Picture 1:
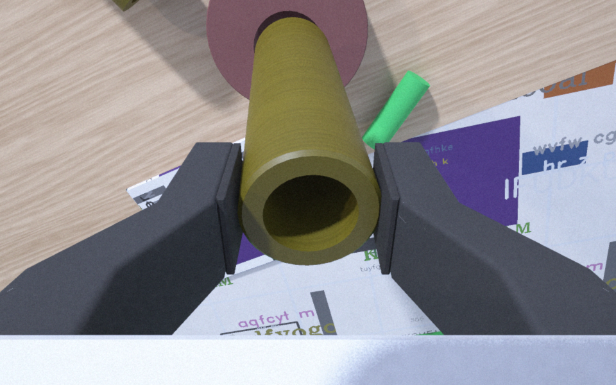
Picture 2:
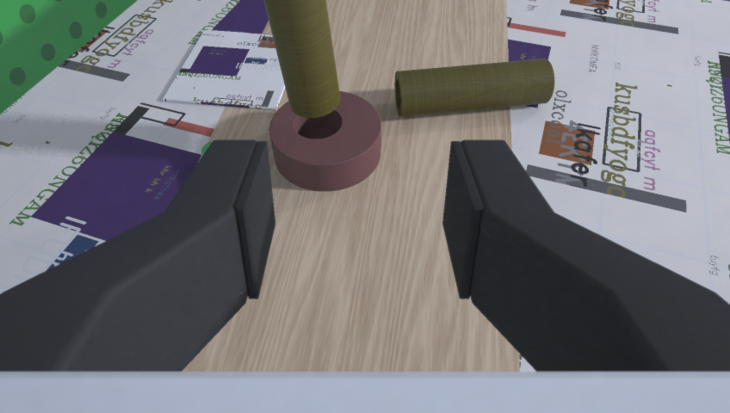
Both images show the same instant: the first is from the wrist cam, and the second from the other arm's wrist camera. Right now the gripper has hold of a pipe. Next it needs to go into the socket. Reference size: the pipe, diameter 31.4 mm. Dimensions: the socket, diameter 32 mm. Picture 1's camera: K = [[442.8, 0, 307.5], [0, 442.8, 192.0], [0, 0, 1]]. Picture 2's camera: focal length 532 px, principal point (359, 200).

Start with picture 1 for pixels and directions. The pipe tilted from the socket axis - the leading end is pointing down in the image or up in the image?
Up
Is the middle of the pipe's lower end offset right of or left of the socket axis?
Right
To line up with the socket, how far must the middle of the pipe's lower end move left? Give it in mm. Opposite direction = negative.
2.4
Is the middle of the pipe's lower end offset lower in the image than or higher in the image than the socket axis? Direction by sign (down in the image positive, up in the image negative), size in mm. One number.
-1.6
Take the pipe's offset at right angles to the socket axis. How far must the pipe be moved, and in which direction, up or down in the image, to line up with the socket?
1.6 mm down
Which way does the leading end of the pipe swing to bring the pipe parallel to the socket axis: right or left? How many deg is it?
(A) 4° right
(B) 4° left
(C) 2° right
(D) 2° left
A
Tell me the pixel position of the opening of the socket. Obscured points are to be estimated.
(289, 48)
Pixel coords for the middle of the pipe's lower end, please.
(292, 57)
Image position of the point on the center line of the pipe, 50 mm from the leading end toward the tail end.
(298, 107)
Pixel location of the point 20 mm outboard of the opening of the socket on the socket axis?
(287, 61)
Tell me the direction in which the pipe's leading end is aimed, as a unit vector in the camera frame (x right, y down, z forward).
[-0.06, -0.57, 0.82]
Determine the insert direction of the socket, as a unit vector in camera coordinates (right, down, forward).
[0.00, -0.54, 0.84]
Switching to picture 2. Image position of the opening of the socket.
(317, 122)
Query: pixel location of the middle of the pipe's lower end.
(314, 100)
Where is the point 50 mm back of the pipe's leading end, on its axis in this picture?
(300, 29)
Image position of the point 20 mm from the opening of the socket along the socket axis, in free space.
(315, 97)
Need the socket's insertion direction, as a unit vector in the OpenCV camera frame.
[0.02, 0.65, 0.76]
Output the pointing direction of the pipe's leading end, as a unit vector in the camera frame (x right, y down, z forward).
[0.09, 0.62, 0.78]
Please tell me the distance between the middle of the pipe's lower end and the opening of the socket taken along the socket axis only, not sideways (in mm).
20.0 mm
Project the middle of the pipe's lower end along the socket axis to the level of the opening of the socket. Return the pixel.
(317, 125)
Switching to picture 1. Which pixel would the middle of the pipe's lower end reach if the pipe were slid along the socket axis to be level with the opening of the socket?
(294, 44)
